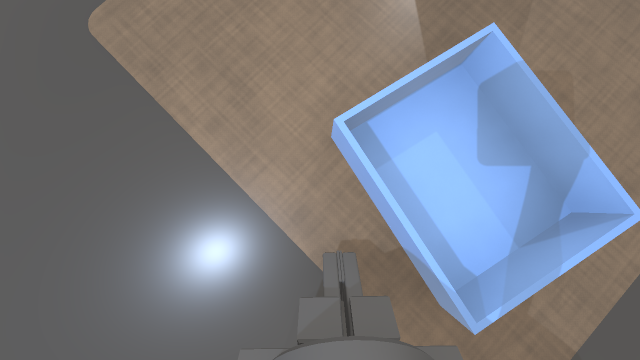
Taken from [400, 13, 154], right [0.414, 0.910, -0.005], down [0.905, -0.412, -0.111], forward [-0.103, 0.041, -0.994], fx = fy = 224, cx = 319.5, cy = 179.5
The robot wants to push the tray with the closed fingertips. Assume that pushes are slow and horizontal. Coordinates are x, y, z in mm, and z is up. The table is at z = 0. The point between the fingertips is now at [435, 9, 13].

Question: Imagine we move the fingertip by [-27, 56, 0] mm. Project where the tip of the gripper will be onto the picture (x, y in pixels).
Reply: [400, 183]

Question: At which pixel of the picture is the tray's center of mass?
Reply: [460, 172]

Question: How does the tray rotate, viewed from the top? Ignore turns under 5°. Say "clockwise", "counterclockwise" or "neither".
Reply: clockwise

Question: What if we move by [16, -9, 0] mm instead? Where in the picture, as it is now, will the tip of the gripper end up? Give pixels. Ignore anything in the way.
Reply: [335, 292]

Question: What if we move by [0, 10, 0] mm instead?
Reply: [352, 254]
